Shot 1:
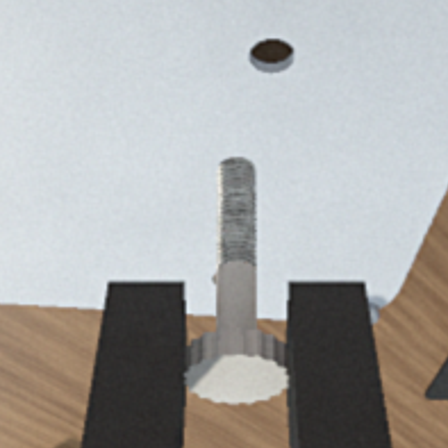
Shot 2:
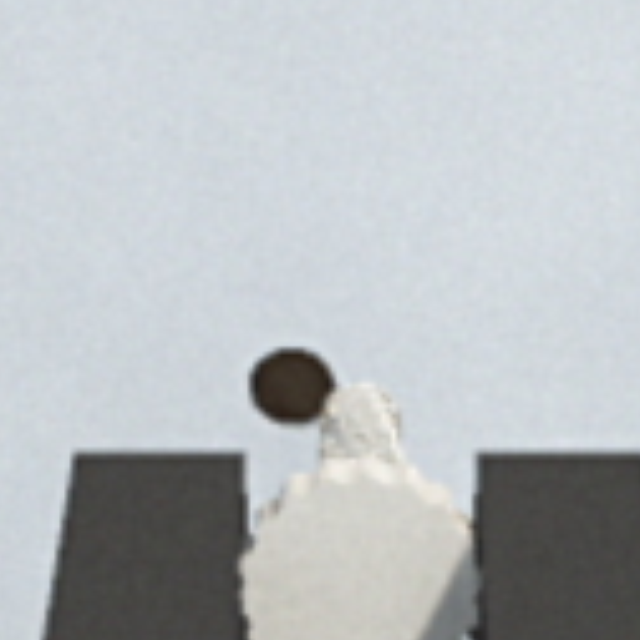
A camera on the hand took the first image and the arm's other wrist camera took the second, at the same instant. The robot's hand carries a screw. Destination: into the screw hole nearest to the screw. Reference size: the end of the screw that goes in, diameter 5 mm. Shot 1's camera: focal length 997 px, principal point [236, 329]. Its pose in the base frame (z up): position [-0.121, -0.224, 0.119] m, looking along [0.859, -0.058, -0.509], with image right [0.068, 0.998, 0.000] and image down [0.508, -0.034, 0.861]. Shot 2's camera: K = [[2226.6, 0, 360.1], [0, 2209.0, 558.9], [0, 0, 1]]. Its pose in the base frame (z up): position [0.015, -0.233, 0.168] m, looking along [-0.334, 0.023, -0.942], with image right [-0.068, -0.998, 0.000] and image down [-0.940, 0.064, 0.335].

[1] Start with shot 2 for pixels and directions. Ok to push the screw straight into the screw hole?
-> Not yet. Shift the screw 5 mm left and 3 mm down in the image. Then guide it straight in.
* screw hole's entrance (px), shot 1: [272, 56]
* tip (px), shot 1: [236, 168]
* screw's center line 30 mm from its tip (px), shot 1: [236, 375]
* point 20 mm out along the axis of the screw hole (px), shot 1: [274, 172]
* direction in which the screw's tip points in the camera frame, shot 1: [0.00, -0.86, 0.51]
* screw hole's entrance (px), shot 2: [291, 390]
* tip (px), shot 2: [360, 420]
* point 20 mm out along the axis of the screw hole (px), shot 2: [282, 476]
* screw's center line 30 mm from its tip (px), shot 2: [360, 587]
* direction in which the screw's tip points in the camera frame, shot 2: [0.00, -0.33, 0.94]
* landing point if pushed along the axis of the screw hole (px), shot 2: [360, 352]
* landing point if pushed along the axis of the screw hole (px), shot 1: [236, 71]
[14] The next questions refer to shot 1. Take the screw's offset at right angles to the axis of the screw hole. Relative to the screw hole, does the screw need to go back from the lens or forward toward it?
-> Forward toward the lens, 3 mm.
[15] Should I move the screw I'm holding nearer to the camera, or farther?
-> I should move it nearer.
